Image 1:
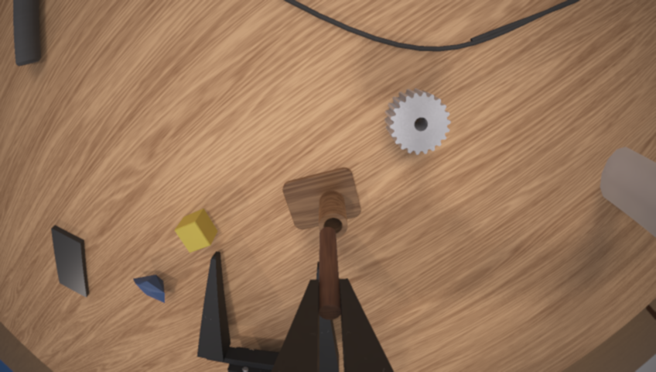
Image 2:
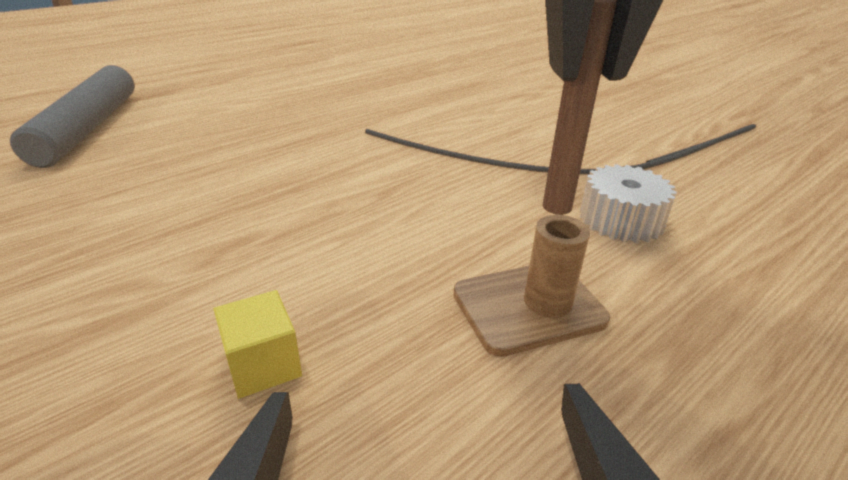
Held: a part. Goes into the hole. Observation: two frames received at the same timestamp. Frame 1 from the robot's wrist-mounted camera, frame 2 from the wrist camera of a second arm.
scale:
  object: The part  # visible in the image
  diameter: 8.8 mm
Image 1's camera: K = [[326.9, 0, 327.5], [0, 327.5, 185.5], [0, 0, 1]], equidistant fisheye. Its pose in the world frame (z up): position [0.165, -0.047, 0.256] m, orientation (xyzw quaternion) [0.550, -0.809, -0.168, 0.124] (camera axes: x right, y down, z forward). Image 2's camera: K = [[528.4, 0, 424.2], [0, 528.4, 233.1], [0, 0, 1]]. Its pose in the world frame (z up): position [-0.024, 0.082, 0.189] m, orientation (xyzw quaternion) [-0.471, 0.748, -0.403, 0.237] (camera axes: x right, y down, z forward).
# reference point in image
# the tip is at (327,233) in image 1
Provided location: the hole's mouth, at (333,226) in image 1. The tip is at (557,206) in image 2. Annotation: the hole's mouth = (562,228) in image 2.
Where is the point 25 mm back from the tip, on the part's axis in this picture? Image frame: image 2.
(572,127)
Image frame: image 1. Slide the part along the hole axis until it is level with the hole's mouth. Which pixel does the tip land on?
(327,226)
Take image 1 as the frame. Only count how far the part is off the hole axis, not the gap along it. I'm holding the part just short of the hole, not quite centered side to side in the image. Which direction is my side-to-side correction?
Rightward.
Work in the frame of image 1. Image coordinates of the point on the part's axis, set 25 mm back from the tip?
(328,262)
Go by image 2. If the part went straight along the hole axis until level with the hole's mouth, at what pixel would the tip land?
(552,229)
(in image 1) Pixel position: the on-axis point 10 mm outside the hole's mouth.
(333,236)
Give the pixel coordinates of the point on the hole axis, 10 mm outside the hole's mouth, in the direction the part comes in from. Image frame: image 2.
(568,200)
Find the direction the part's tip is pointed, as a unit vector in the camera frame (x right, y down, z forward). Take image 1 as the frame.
[-0.02, -0.41, 0.91]
